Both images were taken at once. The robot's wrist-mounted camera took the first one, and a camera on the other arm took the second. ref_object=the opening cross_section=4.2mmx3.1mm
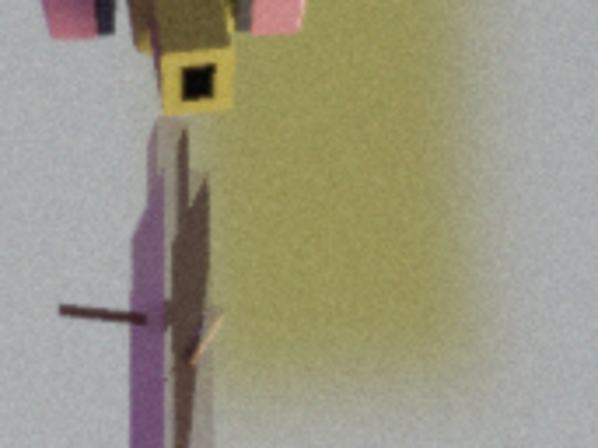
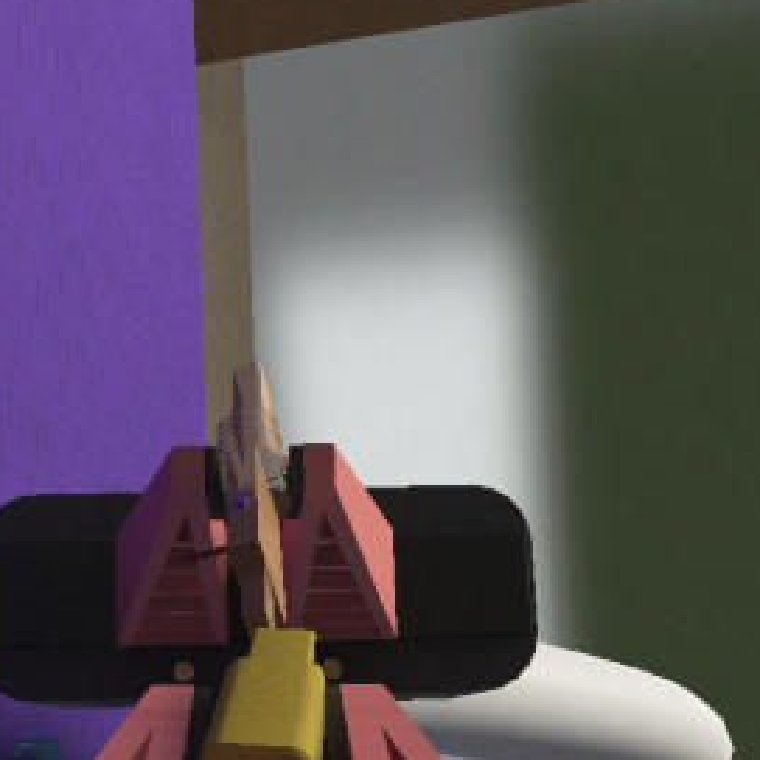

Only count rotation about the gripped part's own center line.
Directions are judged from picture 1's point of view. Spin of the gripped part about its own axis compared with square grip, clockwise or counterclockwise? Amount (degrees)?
Clockwise, 15 degrees
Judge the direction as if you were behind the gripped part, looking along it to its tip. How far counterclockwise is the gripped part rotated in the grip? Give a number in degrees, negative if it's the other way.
-15
